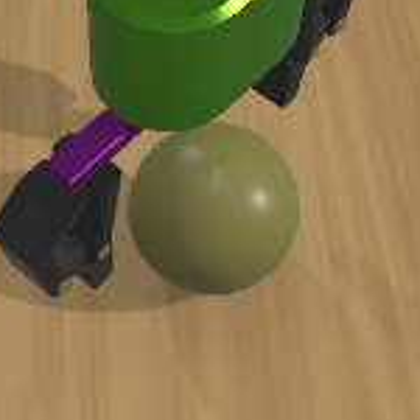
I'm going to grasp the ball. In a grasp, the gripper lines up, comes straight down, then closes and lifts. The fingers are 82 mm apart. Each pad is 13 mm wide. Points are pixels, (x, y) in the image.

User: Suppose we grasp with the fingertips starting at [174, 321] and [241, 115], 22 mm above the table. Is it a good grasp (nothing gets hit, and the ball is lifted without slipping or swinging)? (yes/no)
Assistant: yes
